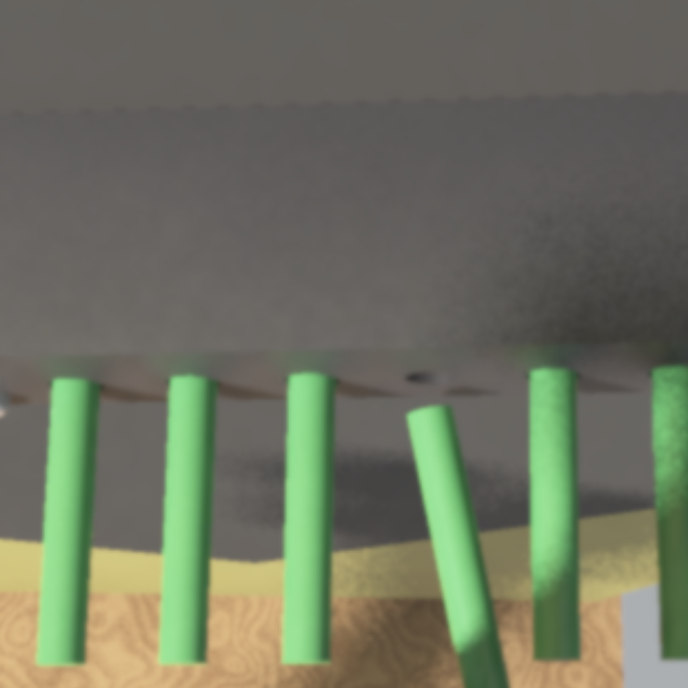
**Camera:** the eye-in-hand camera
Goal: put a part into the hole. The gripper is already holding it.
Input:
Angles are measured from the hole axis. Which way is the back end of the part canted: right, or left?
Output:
It's canted right.

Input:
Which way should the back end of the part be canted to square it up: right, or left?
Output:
It should be canted left.

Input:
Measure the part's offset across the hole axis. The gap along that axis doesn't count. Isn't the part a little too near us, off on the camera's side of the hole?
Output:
No

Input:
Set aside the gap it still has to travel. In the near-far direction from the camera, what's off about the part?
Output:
It's too far from the camera.
